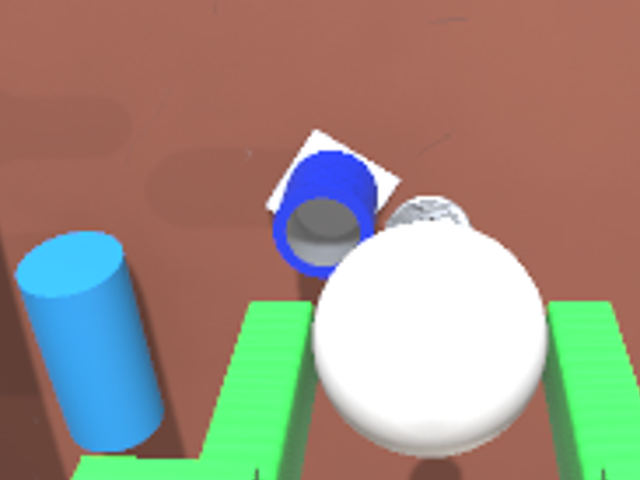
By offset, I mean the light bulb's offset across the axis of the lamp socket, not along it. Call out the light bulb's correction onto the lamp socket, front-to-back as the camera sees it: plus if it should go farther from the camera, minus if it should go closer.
+20 mm
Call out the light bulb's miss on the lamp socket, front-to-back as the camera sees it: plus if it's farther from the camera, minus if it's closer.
-20 mm
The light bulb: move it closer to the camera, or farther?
Farther
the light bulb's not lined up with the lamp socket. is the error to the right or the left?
to the right
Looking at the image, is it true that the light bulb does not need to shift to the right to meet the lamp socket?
Yes
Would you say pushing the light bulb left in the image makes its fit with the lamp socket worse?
No
